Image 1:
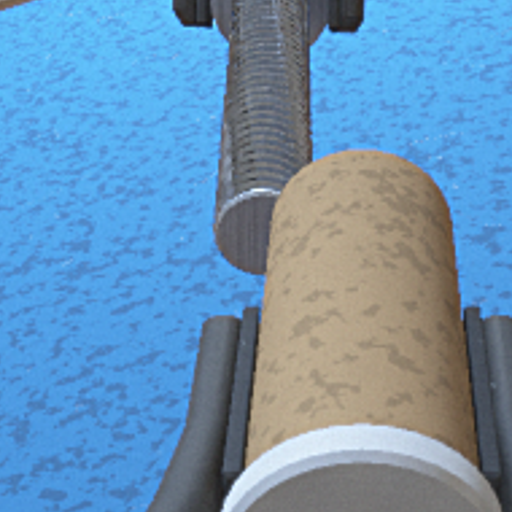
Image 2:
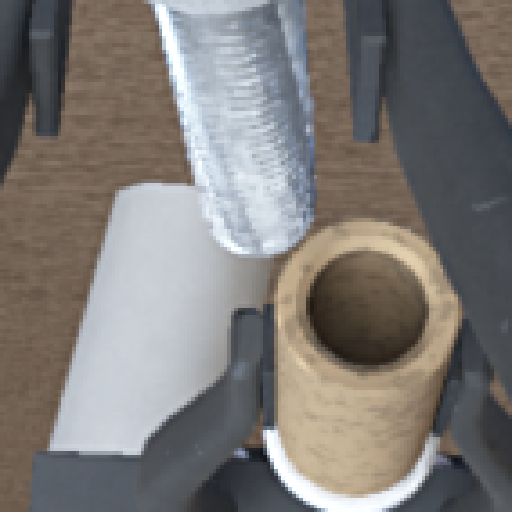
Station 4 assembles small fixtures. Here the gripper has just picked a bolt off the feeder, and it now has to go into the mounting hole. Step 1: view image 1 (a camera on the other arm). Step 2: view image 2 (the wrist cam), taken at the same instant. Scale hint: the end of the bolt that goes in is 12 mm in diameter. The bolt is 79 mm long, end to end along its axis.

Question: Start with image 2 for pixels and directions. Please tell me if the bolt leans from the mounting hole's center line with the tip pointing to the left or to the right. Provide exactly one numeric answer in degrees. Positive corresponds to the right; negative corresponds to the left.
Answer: 2.1

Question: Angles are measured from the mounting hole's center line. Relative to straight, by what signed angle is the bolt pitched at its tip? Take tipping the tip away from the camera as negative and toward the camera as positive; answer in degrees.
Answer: -2.1°

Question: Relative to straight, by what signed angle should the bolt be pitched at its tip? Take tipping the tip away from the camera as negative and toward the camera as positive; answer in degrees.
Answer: +2.1°

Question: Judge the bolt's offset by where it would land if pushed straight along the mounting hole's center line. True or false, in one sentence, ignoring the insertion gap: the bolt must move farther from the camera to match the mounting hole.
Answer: False, it must not move farther from the camera.

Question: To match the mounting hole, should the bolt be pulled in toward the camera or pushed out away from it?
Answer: Pulled in

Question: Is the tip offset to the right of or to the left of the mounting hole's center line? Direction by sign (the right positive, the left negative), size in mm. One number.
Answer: -12

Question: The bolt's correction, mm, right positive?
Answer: 12 mm
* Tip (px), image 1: (263, 236)
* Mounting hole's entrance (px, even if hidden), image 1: (361, 229)
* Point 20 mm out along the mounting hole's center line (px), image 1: (361, 148)
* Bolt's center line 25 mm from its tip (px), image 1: (266, 136)
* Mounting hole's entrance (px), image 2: (368, 303)
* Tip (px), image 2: (259, 203)
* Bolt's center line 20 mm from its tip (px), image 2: (249, 135)
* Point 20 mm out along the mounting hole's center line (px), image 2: (376, 241)
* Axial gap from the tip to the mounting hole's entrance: 11 mm
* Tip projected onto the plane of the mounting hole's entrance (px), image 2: (260, 238)
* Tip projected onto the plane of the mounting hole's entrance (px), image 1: (257, 284)

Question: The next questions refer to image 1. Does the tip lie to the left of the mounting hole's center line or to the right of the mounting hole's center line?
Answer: Left

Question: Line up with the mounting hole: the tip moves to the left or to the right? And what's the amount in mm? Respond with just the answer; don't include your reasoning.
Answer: 11 mm right

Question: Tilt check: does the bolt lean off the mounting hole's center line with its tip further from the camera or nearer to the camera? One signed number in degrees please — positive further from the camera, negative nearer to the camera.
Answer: 1.8

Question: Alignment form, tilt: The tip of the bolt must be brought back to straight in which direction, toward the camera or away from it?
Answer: The tip must be brought back 1.8° toward the camera.
